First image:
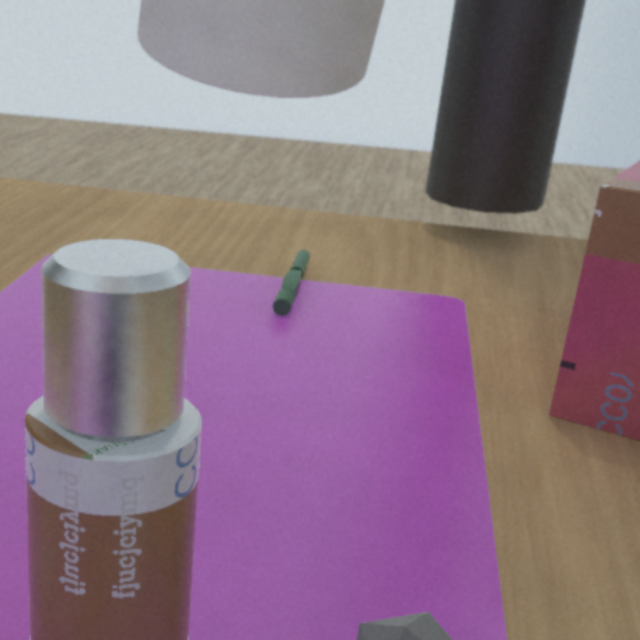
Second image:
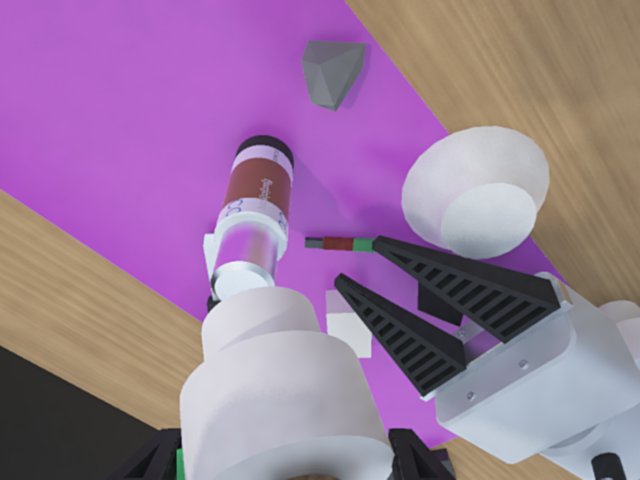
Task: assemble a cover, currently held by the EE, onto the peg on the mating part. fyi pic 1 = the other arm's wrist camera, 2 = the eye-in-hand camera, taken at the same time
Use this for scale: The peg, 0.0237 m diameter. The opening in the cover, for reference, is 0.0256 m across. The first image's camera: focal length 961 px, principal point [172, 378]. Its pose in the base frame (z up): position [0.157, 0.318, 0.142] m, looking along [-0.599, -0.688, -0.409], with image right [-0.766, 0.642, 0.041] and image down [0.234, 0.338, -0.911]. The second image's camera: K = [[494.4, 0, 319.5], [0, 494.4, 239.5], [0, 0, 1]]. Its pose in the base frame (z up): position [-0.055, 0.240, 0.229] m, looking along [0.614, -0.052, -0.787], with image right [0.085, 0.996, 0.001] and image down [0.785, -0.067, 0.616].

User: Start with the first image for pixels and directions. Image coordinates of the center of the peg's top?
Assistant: [116, 256]

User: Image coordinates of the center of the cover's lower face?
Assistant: [252, 50]

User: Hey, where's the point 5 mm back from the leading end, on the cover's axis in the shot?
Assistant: [258, 16]

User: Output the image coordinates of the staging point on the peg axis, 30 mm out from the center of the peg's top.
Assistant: [120, 58]

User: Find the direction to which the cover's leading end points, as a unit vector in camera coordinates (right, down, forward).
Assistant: [-0.13, 0.77, 0.62]

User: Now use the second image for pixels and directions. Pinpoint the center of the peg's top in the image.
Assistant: [241, 289]

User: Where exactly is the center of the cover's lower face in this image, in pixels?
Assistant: [259, 325]

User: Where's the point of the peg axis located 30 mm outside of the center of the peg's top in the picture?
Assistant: [230, 354]

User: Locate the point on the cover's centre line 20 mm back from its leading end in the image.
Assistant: [271, 382]

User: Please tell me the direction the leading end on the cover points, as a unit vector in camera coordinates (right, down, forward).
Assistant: [-0.26, -0.65, 0.71]

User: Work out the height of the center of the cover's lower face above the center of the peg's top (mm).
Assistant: 31.8

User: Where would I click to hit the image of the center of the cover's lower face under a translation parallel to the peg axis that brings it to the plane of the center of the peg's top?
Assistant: [268, 256]

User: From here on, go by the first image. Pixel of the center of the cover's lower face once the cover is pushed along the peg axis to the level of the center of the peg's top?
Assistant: [236, 260]

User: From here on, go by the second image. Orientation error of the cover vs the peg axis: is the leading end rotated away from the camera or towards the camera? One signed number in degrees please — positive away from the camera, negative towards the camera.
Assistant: -1.4

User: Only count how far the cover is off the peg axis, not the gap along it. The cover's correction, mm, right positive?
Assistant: -7.4 mm

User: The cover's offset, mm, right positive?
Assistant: 7.4 mm

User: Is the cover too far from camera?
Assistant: No

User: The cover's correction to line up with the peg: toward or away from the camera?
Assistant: Away

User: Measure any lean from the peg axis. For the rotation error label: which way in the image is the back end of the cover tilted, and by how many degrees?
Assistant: Right, 15.3°

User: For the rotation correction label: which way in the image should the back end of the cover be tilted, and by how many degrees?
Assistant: Left, 15.3°
